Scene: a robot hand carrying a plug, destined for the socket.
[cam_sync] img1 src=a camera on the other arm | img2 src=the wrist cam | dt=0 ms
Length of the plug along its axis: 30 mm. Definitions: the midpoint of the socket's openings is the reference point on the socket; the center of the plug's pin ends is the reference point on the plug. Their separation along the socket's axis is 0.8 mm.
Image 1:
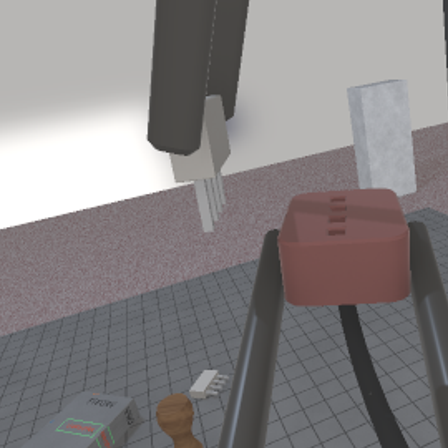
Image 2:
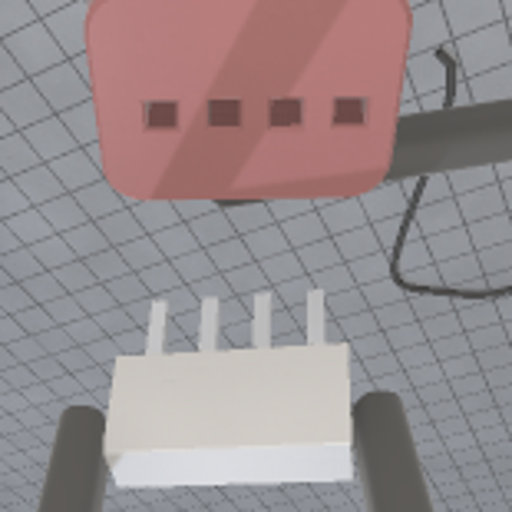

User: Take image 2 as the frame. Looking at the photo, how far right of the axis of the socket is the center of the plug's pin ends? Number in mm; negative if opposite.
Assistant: -2.7

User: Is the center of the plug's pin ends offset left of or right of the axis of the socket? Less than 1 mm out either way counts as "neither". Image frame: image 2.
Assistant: left

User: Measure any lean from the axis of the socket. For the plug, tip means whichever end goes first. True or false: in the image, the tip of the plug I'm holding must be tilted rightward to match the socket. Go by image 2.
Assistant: False

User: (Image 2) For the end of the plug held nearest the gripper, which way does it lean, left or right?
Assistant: left
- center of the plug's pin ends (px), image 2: (237,300)
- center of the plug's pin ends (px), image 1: (216,215)
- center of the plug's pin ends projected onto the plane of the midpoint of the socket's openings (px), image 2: (237,297)

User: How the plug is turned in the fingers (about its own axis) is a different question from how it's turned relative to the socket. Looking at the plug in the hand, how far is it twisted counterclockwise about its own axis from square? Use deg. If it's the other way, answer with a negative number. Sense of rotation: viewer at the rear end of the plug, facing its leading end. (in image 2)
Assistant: 5.2
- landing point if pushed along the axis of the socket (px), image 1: (216,218)

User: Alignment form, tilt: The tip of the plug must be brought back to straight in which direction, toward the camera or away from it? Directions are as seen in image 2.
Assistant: The tip must be brought back 1.6° away from the camera.

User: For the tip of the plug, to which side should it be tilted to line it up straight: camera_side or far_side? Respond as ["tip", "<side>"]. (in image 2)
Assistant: ["tip", "far_side"]
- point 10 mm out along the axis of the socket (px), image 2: (256,164)
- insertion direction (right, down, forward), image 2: [0.04, -0.78, 0.63]
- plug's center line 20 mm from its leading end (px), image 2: (231,405)

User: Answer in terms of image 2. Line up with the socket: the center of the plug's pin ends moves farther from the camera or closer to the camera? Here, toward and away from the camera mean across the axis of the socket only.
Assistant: closer
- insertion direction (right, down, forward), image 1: [0.09, 0.94, 0.34]
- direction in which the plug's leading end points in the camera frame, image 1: [0.11, 0.95, 0.30]
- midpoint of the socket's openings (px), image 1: (337,213)
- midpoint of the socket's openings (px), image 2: (255,115)
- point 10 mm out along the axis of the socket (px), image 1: (334,175)

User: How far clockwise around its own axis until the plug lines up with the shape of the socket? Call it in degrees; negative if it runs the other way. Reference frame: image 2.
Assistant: 7.6

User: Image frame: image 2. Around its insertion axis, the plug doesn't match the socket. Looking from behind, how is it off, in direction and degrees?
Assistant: Counter-clockwise by 7.6°
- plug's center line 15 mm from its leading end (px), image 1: (205,160)

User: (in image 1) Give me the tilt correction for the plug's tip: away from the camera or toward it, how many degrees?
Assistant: Away from the camera, 2.6°

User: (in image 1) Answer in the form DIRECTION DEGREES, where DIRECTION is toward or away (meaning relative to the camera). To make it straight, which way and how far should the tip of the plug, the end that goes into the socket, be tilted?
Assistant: away 2.6
